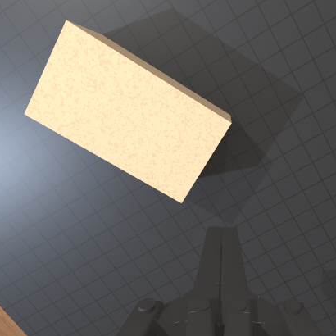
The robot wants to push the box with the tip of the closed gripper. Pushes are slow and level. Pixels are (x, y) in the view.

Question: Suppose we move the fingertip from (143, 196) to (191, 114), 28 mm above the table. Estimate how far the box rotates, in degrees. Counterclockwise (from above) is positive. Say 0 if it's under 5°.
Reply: 45
